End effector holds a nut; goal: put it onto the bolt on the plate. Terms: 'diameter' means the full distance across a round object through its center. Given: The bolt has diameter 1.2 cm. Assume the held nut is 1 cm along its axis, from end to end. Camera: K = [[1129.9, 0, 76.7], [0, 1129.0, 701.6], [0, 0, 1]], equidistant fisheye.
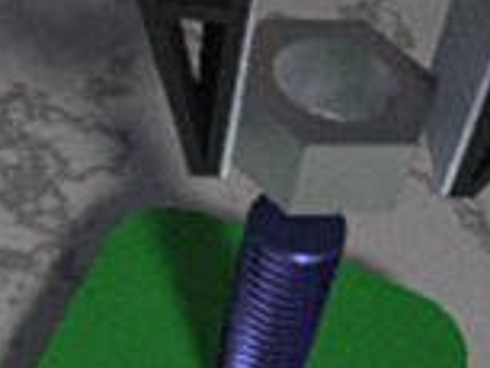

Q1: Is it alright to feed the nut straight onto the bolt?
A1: Yes. It's lined up and straight, so slide it straight on.
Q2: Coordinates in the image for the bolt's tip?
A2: (298, 220)
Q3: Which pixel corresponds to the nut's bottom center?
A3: (318, 148)
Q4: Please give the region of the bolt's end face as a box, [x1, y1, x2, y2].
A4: [248, 184, 348, 259]
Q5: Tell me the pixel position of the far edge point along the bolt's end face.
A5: (307, 186)
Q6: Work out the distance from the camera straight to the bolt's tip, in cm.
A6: 13.2 cm
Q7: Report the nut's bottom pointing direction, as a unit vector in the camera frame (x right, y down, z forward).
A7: [-0.01, 0.29, 0.96]
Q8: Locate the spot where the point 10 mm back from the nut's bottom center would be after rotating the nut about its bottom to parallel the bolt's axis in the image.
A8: (336, 79)
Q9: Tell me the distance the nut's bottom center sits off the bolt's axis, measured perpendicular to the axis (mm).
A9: 0 mm
